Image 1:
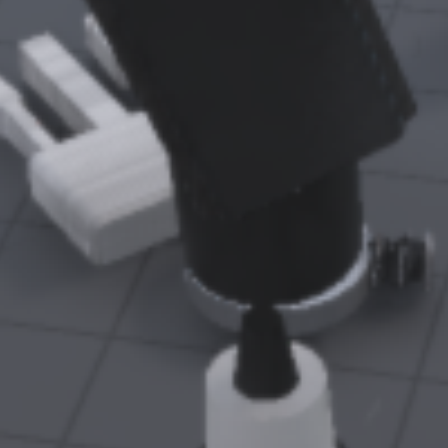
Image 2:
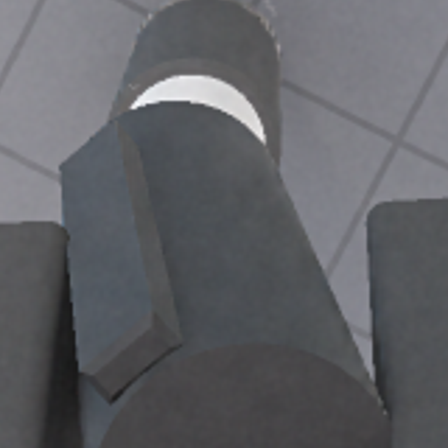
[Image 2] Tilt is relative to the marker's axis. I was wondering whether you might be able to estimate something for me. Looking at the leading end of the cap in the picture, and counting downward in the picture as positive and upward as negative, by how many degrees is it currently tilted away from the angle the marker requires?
-3°
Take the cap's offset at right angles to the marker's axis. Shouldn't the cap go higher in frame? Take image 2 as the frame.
No
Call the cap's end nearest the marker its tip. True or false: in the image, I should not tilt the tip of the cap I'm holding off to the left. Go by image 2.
True
